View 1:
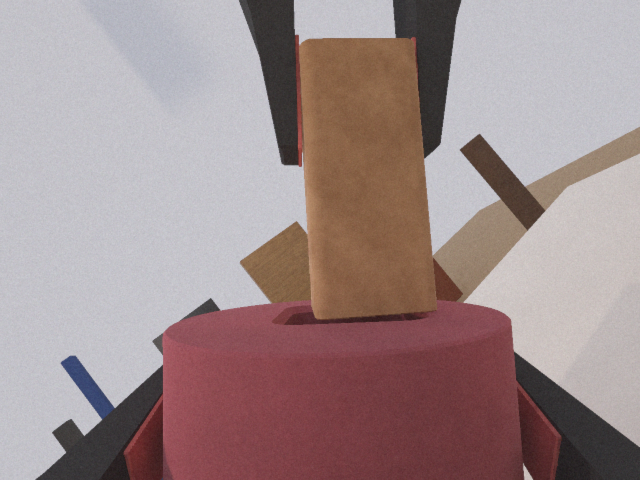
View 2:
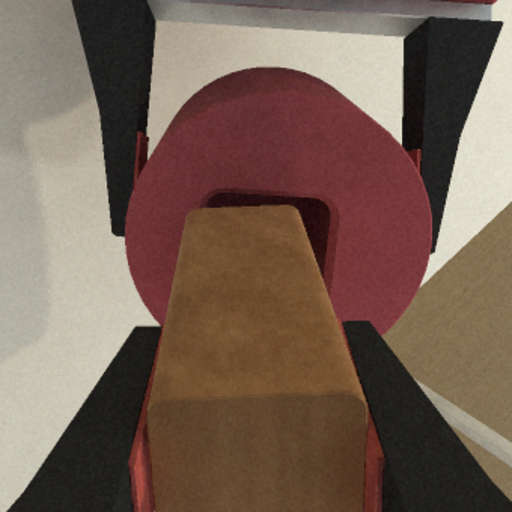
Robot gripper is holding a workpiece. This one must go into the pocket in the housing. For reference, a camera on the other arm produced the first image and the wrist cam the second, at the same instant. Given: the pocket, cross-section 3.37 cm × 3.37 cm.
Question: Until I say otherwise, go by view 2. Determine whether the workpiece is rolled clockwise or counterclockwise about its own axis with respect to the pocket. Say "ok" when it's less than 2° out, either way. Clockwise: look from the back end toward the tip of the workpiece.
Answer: counterclockwise
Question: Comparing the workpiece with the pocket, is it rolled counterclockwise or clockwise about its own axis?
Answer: counterclockwise
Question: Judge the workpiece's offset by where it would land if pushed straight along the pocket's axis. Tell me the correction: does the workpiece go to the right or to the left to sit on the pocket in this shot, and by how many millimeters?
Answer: To the right, 6 millimeters
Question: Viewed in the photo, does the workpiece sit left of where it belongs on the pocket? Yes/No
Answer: Yes
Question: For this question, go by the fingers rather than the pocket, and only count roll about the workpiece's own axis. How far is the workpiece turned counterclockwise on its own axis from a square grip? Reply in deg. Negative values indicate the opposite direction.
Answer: 0
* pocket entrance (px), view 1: (347, 311)
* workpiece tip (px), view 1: (367, 308)
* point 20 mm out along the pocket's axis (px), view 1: (344, 239)
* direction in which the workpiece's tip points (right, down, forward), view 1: [0.06, 0.99, -0.08]
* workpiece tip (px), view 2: (244, 258)
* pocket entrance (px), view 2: (264, 256)
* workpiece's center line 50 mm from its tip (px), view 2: (253, 390)
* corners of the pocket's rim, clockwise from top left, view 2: (205, 193), (334, 201), (320, 315), (199, 308)
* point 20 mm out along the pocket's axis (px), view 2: (269, 296)
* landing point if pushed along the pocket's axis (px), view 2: (244, 257)
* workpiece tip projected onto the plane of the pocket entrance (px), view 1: (367, 310)
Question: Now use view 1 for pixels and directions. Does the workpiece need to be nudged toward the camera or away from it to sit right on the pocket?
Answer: Toward it
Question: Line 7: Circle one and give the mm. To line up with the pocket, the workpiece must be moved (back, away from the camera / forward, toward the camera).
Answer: Forward, toward the camera, 1 mm
